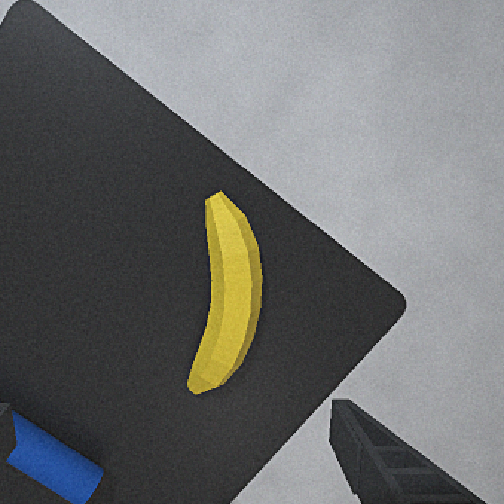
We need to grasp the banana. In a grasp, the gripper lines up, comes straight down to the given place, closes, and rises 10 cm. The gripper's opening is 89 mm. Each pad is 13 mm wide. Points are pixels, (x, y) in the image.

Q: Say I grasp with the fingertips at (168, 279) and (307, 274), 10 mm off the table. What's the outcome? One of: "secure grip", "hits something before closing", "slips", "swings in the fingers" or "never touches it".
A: secure grip
